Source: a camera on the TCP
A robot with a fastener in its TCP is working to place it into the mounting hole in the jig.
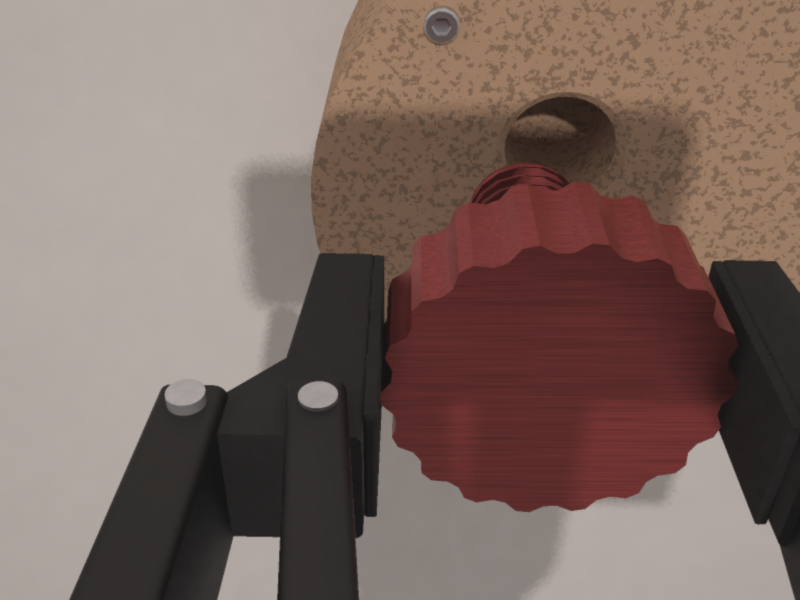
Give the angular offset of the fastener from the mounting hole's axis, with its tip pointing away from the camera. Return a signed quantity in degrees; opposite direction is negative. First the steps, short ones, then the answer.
If it were straight, the fastener would be seen about 33° from end-on
It's seen about 31° from end-on
Its back end leans 33 - 31 = 2° closer to the camera, so its tip points farther from the camera
Final answer: 2

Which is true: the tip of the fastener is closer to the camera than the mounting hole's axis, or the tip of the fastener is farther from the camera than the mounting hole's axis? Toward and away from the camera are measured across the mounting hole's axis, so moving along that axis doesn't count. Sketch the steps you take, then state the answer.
Tip at (522, 209), mounting hole at (560, 152)
Gap along the axis ≈ 11.1 mm
Pushed straight in, it lands at (518, 177)
Its miss has a component of 17.4 px farther from the camera
Scale that way ≈ 4.62 px/mm
Offset = 17.4 / 4.62 = 3.8 mm
Final answer: farther

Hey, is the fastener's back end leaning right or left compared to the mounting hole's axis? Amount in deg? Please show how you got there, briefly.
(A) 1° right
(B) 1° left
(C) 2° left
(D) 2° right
Tip at (522, 209)
30 mm back along its center line: (541, 307)
If it were straight, that would be at (534, 315)
The difference has a component of 8.0 px right
At about 6.59 px/mm, that's 8.0 / 6.59 = 1.2 mm
Its back end leans asin(1.2 / 30) = 2° that way, so its tip points left
Final answer: D
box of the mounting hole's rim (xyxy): [505, 101, 617, 199]
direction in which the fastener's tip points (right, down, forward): [0.01, -0.59, 0.81]
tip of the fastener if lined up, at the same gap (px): (566, 183)
